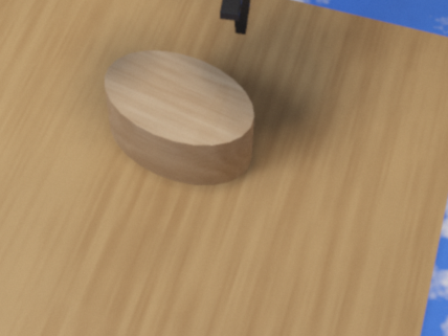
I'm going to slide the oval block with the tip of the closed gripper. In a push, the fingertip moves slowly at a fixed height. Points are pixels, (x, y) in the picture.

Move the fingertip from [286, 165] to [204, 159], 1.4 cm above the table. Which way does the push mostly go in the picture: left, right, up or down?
left

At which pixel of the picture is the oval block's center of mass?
[179, 117]

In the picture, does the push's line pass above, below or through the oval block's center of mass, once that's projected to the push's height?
Below it

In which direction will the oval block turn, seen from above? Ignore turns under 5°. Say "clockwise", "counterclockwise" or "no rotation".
clockwise
